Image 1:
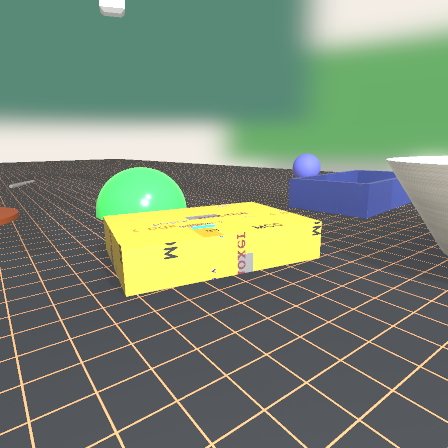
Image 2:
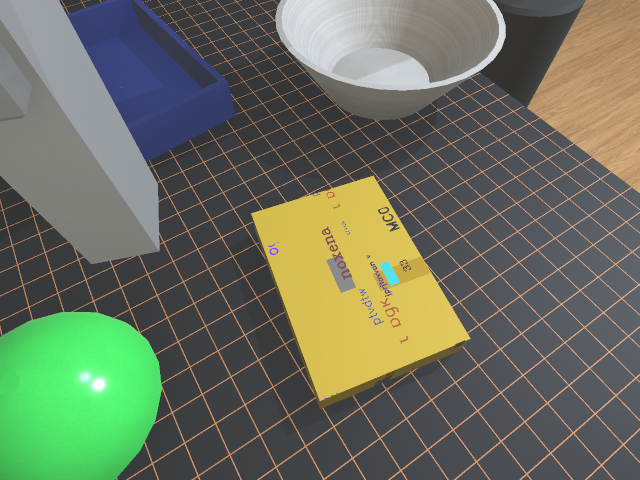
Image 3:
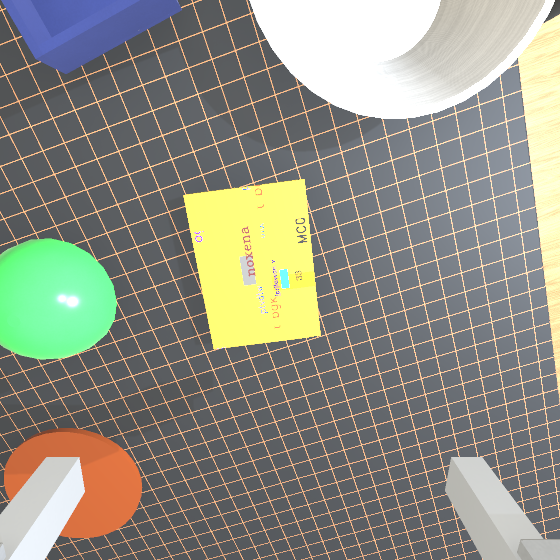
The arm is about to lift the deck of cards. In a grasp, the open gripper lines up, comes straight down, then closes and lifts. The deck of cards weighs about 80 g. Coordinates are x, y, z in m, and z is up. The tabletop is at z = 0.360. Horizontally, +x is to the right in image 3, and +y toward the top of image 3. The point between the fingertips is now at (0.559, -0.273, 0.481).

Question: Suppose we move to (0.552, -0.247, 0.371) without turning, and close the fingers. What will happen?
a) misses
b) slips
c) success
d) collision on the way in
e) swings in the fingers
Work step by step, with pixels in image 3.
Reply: Open fingertips: (163, 281) and (350, 283)
Their height above the table: 0.011 m
Way in: clear.
The fingers overlap it by 0.007 m from their tips.
Width at the pads: 0.064 m
Once gripped, the pads press on it about 10° from head-on.
Weight: about 80 g
Center of mass: (256, 265), 0.010 m horizontally from the middle of where it's gripped
The pads can hold that.
Answer: c

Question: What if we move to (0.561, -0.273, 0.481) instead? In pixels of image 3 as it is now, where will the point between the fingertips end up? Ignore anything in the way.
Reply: (276, 469)

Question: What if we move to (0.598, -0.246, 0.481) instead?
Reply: (405, 387)

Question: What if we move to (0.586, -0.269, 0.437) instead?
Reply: (334, 377)

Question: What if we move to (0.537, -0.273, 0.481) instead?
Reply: (195, 470)
